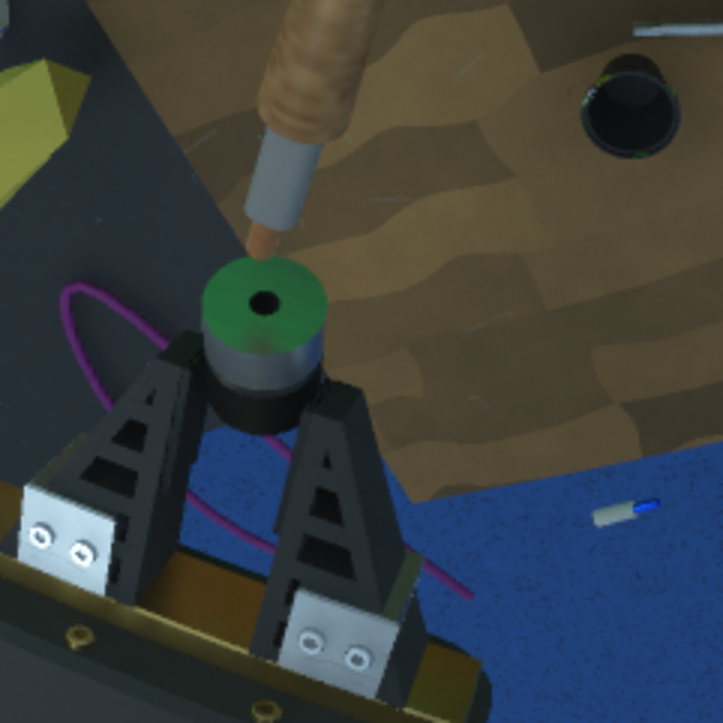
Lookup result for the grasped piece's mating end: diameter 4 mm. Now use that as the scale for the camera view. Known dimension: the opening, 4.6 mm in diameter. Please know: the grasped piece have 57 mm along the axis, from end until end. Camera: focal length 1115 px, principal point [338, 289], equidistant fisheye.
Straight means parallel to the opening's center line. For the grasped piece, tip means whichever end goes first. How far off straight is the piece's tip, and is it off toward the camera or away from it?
2°, away from the camera
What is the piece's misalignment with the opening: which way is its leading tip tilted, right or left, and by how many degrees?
Left, 10 degrees
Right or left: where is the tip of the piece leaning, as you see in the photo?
left
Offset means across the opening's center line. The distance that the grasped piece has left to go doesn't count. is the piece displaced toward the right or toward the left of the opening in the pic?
toward the left
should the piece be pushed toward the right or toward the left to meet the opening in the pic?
toward the right
